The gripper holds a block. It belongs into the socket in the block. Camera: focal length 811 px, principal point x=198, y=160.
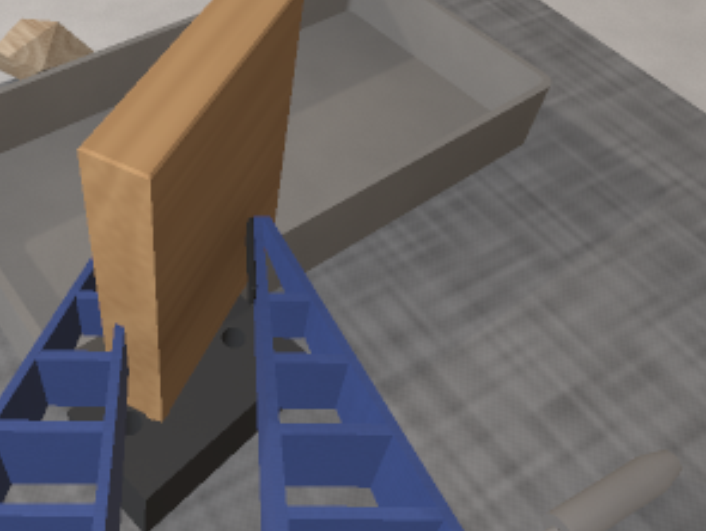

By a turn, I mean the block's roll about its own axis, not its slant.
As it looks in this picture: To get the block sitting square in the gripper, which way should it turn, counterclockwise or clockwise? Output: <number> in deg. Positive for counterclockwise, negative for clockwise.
28
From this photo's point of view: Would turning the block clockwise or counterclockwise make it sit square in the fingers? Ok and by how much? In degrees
28 degrees counterclockwise
